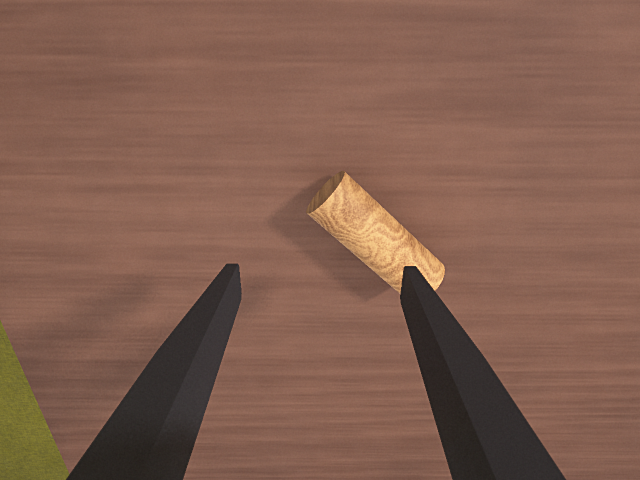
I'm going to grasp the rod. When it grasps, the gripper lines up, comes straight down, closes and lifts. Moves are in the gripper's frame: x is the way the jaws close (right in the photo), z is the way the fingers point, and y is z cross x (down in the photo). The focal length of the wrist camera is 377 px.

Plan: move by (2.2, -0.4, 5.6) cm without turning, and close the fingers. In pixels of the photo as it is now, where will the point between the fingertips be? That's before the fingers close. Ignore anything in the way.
(361, 221)

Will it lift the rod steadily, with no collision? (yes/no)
yes

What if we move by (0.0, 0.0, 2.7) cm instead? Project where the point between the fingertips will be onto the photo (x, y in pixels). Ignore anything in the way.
(321, 251)

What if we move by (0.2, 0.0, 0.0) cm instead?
(327, 281)
